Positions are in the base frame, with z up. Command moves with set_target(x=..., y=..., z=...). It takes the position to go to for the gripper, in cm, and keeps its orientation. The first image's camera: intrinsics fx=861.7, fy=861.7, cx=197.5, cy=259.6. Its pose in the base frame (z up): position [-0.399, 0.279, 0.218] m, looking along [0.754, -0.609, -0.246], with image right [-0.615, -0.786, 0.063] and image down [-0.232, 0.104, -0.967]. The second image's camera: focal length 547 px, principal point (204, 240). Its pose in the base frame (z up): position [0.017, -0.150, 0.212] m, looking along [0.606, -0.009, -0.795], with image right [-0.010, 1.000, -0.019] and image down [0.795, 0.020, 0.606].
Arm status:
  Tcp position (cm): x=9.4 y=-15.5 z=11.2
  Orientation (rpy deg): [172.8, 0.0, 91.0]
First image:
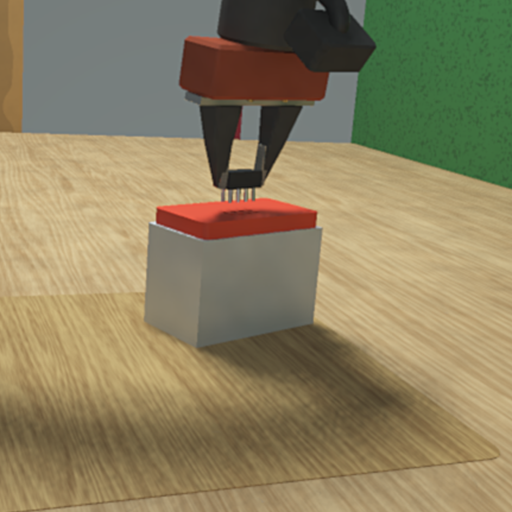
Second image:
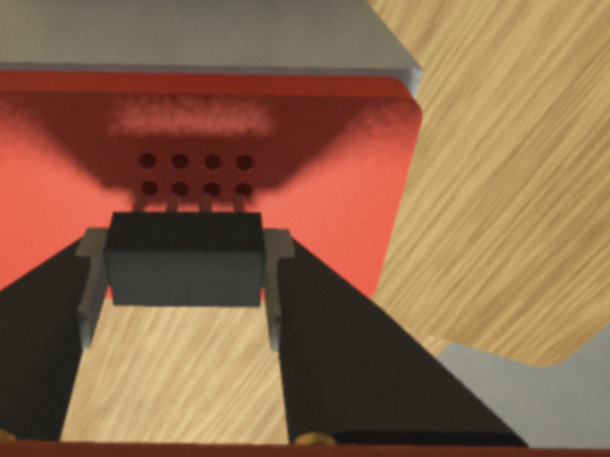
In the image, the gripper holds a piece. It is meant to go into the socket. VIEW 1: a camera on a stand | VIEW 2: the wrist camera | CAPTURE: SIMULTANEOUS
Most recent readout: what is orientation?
[172.8, 0.0, 91.0]
